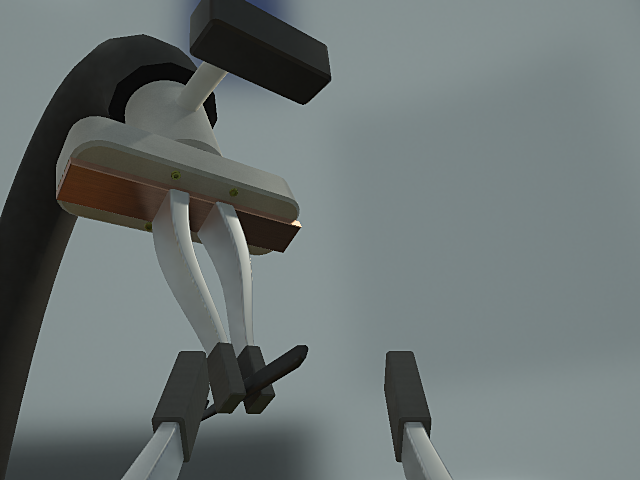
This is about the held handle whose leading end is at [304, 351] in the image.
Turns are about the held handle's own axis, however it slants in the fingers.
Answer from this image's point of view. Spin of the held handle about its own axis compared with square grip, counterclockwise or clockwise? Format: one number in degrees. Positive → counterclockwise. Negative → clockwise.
-28

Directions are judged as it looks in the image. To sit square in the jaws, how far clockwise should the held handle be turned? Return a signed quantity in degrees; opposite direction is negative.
-28

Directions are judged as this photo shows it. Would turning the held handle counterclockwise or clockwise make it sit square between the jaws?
Counterclockwise

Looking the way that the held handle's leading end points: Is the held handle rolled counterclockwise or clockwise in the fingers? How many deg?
Counterclockwise, 28°
